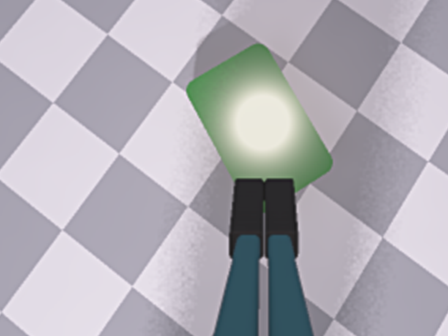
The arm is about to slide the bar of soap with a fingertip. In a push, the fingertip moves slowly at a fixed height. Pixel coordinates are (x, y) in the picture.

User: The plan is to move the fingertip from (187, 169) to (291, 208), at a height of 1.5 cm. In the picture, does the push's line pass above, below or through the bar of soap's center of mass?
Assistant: Below it

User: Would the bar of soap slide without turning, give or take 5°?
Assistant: No.
